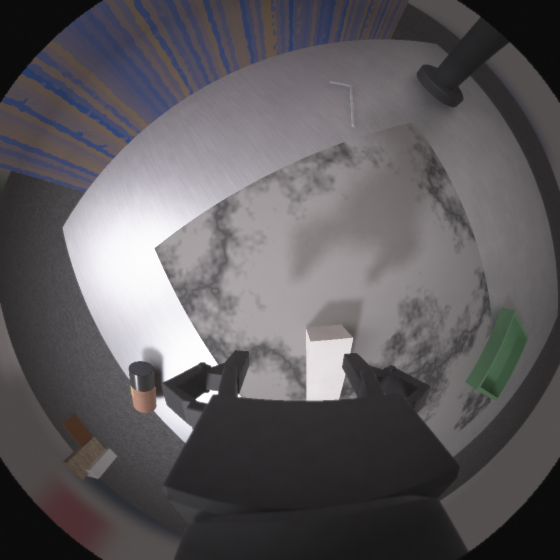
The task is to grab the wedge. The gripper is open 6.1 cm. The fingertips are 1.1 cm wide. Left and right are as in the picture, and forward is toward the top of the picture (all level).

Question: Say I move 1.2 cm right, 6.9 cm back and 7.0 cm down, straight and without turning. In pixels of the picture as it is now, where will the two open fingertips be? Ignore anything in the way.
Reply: (274, 386) and (330, 386)

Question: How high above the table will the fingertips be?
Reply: 0.3 cm

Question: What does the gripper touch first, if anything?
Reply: The wedge
